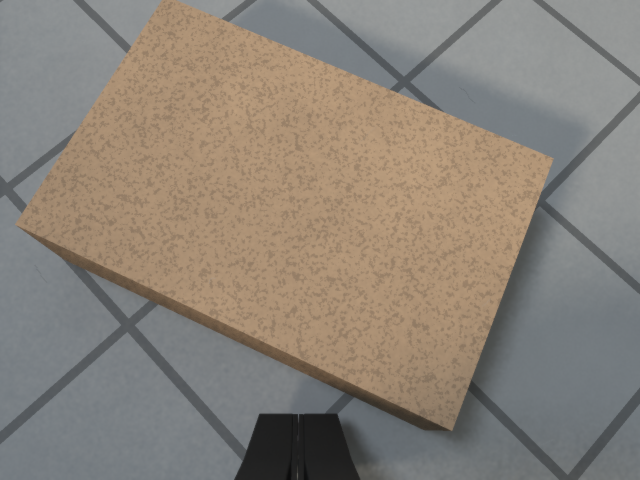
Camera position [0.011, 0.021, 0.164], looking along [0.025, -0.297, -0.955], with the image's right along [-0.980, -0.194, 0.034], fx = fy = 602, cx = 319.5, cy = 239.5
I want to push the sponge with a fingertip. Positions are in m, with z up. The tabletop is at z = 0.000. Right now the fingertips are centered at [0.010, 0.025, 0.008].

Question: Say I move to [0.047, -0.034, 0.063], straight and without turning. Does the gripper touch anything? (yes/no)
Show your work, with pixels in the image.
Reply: Path of the gripper's tip: [298, 446] to [166, 89]
Height above the table: 0.008 m to 0.063 m
After 0.012 m, a finger hits the sponge at [324, 374].
Answer: yes

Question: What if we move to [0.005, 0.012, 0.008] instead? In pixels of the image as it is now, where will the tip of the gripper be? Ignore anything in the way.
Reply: [328, 397]

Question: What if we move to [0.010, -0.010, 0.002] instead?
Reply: [324, 313]
